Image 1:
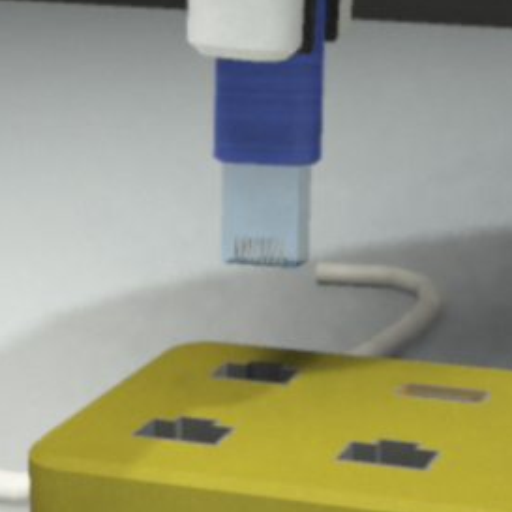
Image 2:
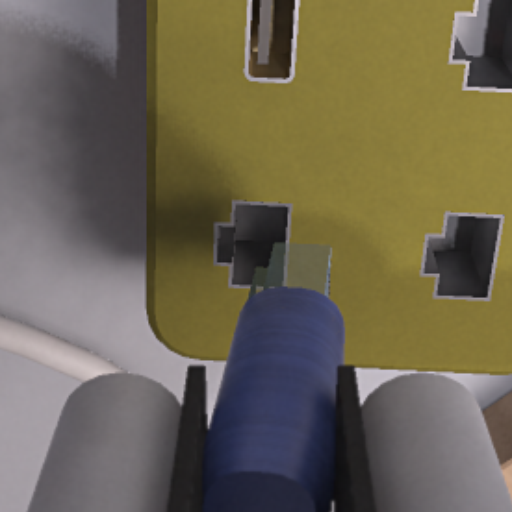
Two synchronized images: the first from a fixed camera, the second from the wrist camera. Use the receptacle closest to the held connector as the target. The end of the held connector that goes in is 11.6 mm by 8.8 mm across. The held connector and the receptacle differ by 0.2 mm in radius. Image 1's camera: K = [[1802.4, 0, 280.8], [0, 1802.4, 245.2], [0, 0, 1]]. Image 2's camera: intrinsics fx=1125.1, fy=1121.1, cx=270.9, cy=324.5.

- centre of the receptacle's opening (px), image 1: (255, 373)
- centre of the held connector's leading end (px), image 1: (265, 262)
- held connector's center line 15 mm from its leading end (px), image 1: (267, 161)
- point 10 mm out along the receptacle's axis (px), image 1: (254, 310)
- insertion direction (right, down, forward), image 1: [0.01, 0.97, 0.23]
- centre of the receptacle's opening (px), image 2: (259, 246)
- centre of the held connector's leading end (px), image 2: (302, 287)
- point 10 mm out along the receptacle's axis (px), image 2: (258, 278)
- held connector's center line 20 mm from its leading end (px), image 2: (287, 373)
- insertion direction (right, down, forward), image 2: [0.00, -0.48, 0.88]
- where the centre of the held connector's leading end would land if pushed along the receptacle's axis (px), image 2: (299, 223)
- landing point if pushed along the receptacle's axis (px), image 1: (266, 385)

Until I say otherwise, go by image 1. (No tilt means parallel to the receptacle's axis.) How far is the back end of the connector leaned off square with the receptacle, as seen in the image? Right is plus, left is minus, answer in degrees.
2°

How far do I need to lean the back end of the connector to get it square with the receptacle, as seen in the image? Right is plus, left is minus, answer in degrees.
-2°

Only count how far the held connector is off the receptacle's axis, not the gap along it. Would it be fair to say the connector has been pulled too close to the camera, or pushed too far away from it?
pulled

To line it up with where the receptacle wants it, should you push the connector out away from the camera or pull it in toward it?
Push out

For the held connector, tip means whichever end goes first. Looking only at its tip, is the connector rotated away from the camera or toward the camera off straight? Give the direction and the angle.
Toward the camera, 5°

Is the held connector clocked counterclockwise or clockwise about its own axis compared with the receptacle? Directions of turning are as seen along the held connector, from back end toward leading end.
counterclockwise
